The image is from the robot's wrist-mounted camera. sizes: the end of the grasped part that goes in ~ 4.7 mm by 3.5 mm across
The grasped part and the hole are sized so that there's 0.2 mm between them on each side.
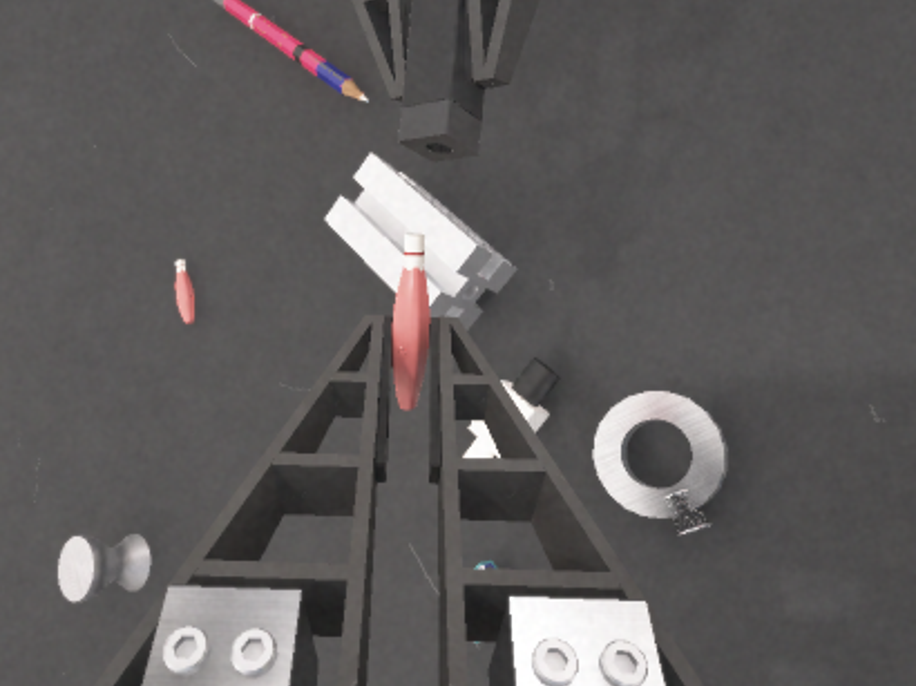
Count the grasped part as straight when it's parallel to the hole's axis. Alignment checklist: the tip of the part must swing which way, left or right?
right

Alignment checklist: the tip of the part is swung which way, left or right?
left

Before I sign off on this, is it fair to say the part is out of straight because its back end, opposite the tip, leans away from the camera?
Yes

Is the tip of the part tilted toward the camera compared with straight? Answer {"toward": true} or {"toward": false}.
{"toward": true}

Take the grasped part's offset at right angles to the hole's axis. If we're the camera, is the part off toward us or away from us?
away from us

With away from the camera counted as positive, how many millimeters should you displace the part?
-9.8 mm

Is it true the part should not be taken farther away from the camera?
Yes

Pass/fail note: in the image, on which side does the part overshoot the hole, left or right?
Left

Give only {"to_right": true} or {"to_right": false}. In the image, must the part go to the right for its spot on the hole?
{"to_right": true}
